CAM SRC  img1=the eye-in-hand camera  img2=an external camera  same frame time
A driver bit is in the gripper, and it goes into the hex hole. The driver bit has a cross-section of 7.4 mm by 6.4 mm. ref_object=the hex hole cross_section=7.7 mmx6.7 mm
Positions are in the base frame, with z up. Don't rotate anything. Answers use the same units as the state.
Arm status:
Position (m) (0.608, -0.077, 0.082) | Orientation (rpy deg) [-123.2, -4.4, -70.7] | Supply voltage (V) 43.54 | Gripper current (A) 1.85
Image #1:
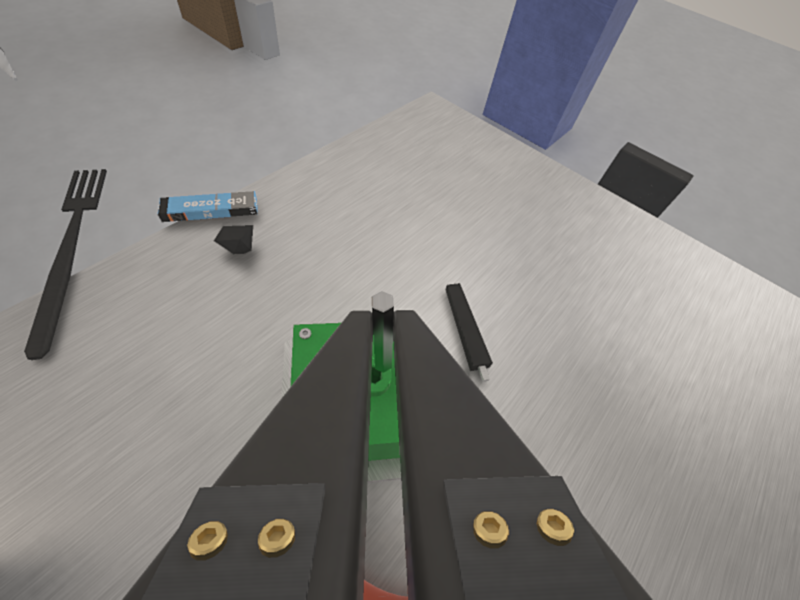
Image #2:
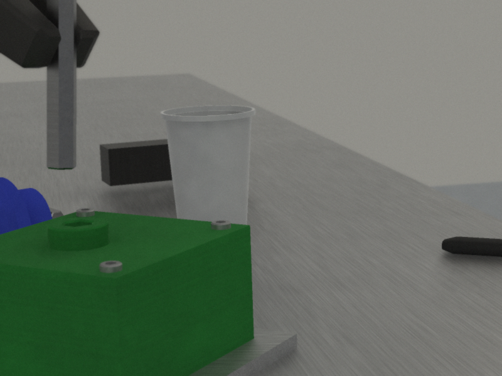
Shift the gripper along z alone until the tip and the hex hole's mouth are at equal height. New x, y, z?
(0.608, -0.077, 0.068)
